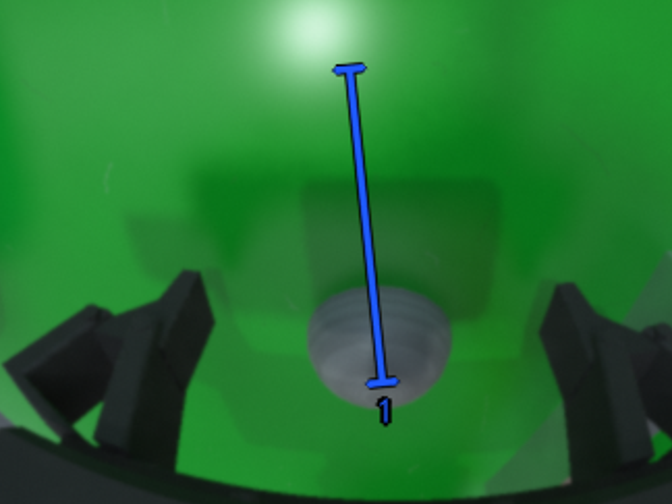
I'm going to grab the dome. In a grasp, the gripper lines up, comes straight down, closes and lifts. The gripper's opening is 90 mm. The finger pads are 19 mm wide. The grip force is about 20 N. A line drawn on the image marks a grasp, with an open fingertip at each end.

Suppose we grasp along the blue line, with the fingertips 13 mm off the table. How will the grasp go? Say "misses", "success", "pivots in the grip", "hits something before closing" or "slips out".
hits something before closing
